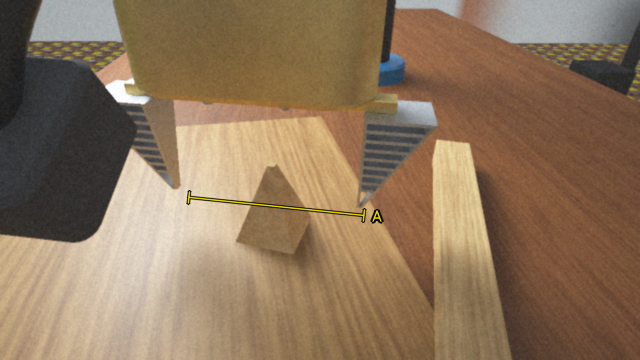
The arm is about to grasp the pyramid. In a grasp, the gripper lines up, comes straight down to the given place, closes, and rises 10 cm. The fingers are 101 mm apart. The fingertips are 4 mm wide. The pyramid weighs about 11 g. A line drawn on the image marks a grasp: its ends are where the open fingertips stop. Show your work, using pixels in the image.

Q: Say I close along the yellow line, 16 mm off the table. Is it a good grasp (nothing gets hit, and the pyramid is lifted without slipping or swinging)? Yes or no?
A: Open fingertips: [188, 197] and [363, 215]
Way in: clear.
The fingers overlap it by 27 mm from their tips.
Width at the pads: 23 mm
Once gripped, the pads press on it about 20° from head-on.
Weight: about 11 g
Center of mass: [274, 212], 1 mm horizontally from the middle of where it's gripped
The pads can hold that.
Answer: Yes
